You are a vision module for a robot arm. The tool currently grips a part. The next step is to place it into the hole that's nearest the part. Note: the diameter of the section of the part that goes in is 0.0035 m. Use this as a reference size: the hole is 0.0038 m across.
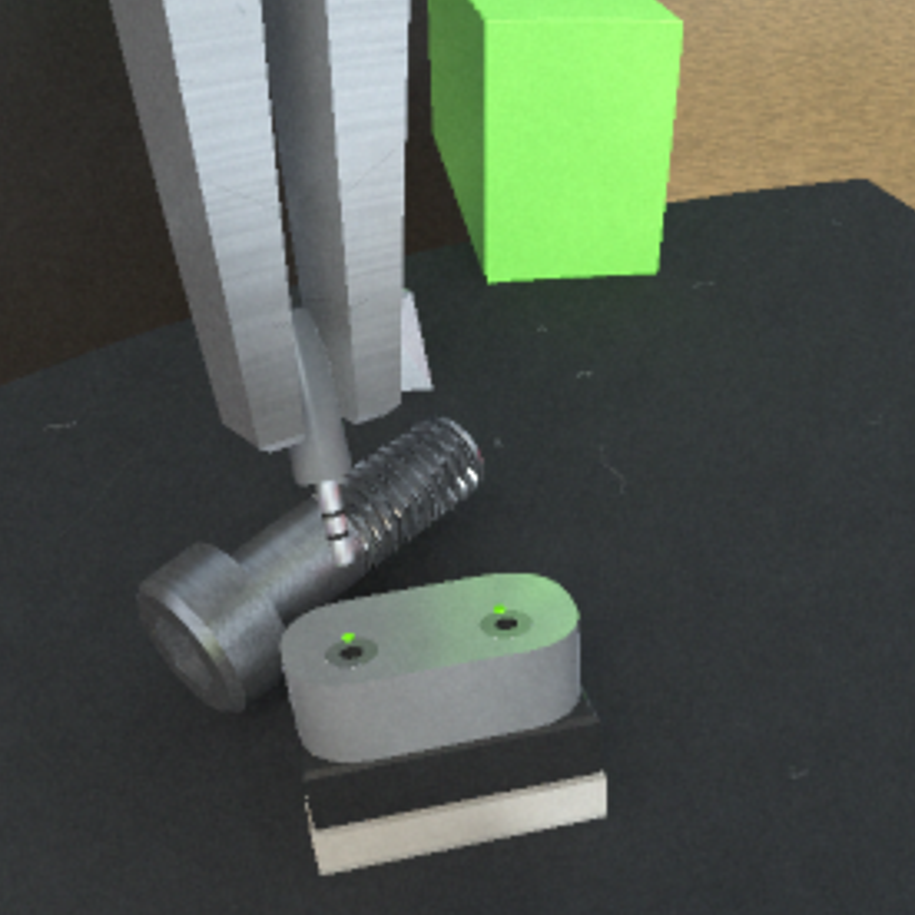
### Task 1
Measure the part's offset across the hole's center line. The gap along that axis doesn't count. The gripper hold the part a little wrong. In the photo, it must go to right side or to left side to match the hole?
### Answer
Left side

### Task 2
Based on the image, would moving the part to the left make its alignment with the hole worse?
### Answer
No

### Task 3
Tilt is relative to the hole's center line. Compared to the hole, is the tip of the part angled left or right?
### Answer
Right.

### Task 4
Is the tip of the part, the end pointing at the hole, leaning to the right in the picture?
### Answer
Yes

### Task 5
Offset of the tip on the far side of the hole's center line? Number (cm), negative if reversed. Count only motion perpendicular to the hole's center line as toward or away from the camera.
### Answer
0.02

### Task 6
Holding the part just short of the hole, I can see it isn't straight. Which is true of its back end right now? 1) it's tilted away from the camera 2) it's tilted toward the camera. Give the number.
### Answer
1

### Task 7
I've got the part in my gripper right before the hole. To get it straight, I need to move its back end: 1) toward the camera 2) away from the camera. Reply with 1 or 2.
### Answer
1
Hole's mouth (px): (351, 652)
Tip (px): (344, 562)
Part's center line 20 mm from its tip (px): (315, 437)
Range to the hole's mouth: 16.7 cm
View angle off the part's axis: 72.2 degrees
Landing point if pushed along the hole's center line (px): (359, 650)
